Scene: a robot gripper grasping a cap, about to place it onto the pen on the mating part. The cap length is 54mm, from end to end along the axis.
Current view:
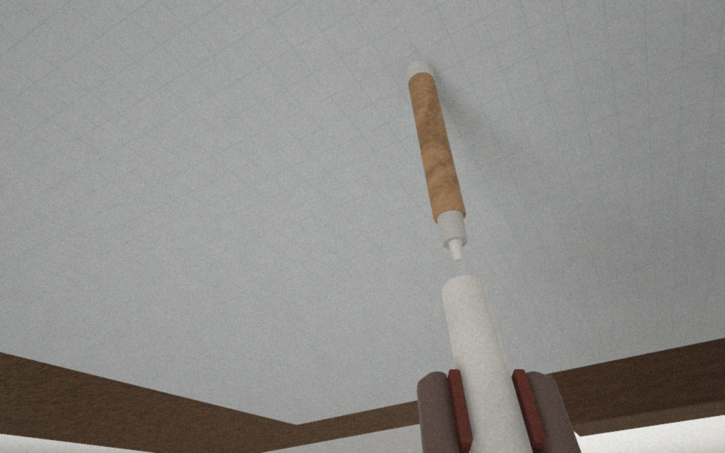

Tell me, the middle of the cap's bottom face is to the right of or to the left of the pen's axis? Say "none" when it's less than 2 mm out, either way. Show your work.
Leading end at (463, 289), pen at (459, 260)
Gap along the axis ≈ 7.8 mm
Pushed straight on, it lands at (458, 264)
Its miss has a component of 1.6 px to the left
Scale that way ≈ 3.75 px/mm
Offset = 1.6 / 3.75 = 0.4 mm
Answer: none
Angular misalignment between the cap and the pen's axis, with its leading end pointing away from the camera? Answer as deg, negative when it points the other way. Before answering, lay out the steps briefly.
If it were straight, the cap would be seen about 65° from end-on
It's seen about 47° from end-on
Its back end leans 65 - 47 = 18° nearer to the camera, so its leading end points further from the camera
Answer: +18
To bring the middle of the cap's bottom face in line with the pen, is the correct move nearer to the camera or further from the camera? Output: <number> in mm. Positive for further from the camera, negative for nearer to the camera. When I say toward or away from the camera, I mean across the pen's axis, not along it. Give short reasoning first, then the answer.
Leading end at (463, 289), pen at (459, 260)
Gap along the axis ≈ 7.8 mm
Pushed straight on, it lands at (458, 264)
Its miss has a component of 3.3 px further from the camera
Scale that way ≈ 1.76 px/mm
Offset = 3.3 / 1.76 = 1.9 mm
Answer: -1.9
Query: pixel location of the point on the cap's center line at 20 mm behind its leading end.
(478, 352)
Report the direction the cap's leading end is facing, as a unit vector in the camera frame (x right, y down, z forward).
[0.00, -0.63, 0.78]
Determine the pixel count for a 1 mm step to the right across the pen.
3.8
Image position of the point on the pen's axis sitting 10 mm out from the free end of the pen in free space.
(466, 294)
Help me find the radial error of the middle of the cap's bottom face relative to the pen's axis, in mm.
1.9
